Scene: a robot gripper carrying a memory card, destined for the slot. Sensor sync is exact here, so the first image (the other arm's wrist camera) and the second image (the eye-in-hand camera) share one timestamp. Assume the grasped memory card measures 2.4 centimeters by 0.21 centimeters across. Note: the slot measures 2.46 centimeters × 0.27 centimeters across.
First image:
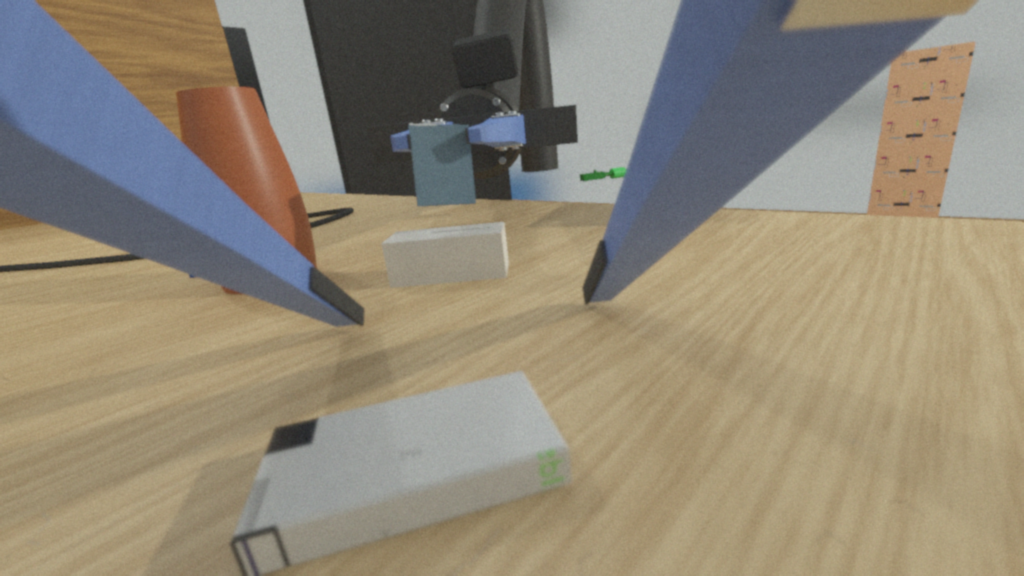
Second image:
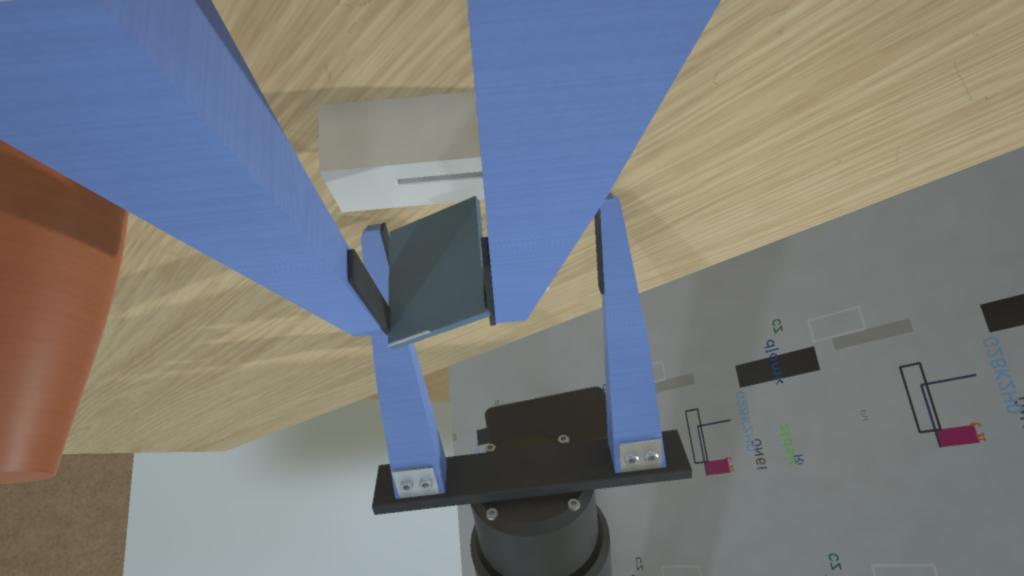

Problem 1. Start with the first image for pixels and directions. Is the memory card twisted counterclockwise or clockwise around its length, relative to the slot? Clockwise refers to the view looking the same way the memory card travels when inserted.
Counterclockwise
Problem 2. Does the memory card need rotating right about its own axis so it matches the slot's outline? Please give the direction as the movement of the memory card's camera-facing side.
No
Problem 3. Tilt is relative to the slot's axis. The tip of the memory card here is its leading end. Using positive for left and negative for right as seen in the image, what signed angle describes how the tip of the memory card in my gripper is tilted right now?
2.4°
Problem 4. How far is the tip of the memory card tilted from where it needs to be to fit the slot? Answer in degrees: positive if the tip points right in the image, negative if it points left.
-2.4°
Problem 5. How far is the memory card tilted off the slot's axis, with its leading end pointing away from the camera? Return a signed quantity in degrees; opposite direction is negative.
-14.2
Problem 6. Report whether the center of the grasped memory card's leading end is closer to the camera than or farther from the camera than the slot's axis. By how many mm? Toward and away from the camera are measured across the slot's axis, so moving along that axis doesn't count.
Farther, 2 mm
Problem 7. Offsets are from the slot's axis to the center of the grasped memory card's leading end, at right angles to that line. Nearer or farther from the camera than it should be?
farther
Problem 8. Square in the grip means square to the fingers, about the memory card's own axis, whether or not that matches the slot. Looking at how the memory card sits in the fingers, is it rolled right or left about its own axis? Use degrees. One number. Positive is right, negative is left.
25.1
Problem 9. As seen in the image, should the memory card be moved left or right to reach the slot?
Right
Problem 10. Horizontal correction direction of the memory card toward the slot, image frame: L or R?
R
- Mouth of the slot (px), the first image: (459, 229)
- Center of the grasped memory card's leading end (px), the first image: (447, 205)
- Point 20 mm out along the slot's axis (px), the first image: (452, 180)
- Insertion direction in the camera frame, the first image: [0.10, 0.94, 0.33]
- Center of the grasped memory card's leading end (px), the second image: (433, 215)
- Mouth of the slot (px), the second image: (446, 178)
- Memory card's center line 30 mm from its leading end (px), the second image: (437, 324)
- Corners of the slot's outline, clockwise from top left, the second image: (395, 179), (496, 170), (496, 176), (397, 185)
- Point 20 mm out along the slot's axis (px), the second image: (452, 253)
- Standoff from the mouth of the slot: 10 mm
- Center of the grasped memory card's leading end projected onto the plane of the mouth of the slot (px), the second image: (431, 177)
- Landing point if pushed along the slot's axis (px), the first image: (450, 230)
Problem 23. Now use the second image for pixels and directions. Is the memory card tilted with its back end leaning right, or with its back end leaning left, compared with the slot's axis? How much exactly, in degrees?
Left, 1.1 degrees
